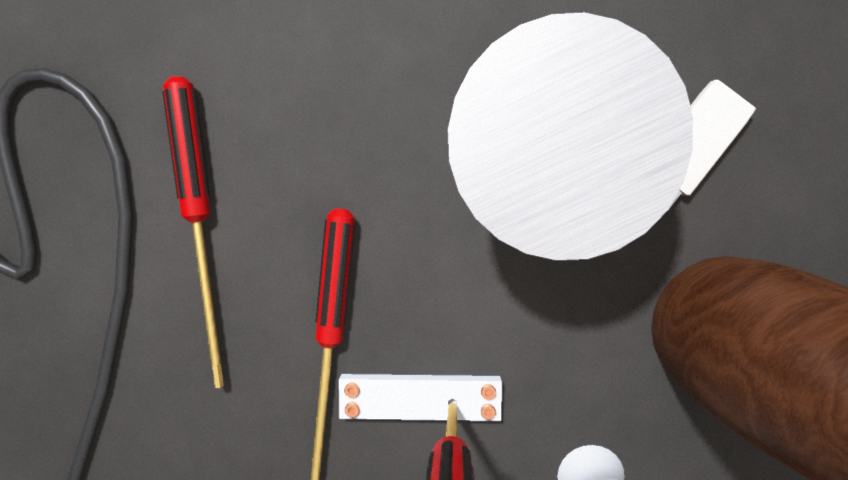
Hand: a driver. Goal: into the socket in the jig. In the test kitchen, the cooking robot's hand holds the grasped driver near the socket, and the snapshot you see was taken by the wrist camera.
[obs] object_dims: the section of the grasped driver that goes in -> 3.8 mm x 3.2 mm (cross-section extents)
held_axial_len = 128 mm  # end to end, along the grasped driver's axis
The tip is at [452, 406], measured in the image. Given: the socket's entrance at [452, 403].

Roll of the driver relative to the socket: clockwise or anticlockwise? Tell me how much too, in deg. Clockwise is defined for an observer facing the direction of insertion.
Unclear from this view: somewhere between 14° clockwise and 14° anticlockwise. A closer look or another angle would help.

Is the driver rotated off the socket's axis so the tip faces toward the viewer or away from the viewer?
away

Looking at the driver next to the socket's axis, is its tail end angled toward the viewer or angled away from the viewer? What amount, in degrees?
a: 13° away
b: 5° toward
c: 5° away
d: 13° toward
d

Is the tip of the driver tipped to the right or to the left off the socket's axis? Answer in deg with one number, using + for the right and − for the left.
1
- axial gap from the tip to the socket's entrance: 3.2 mm
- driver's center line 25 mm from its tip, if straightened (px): [454, 434]
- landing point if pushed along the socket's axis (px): [452, 403]
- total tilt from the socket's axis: 13°
